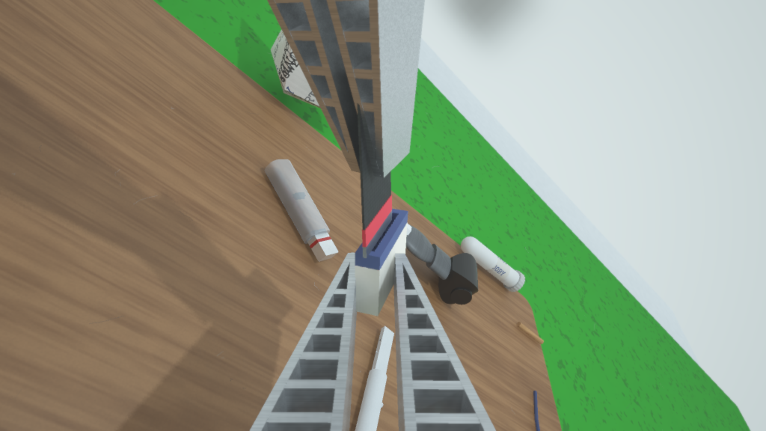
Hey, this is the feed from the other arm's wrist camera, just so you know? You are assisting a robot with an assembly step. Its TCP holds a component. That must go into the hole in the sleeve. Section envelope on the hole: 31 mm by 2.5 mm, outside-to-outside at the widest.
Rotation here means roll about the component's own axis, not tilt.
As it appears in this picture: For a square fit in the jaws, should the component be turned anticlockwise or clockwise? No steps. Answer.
Clockwise

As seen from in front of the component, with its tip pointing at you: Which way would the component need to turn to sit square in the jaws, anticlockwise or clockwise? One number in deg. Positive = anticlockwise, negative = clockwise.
+18
